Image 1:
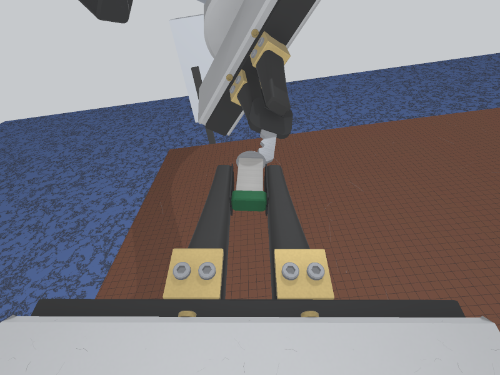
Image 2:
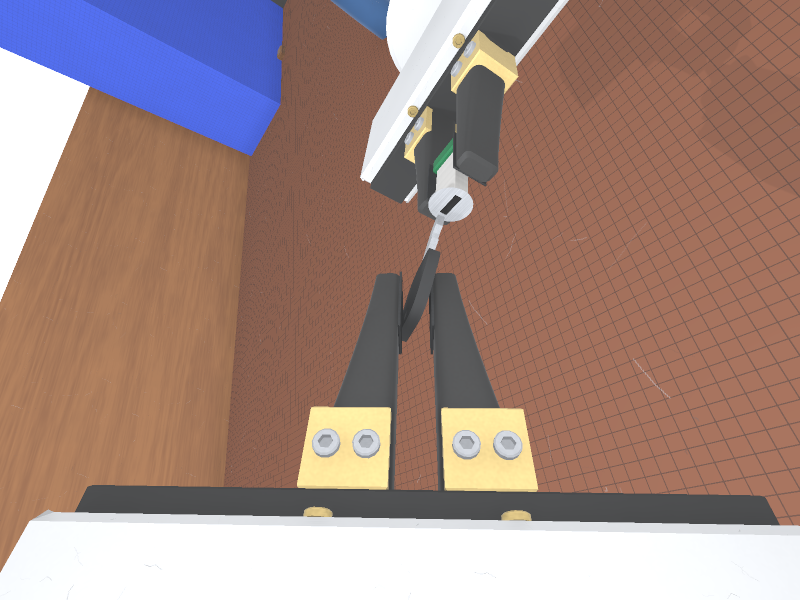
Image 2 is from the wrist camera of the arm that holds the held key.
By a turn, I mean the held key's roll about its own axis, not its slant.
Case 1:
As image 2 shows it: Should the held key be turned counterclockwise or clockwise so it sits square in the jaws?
counterclockwise
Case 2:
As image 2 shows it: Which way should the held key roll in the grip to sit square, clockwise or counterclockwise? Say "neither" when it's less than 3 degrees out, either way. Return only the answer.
counterclockwise
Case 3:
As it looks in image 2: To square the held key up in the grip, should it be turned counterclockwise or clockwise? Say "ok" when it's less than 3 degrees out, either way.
counterclockwise
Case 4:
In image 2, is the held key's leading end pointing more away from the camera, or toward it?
away
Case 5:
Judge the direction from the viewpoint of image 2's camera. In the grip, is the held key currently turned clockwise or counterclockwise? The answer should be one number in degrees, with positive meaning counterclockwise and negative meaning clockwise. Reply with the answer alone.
-16
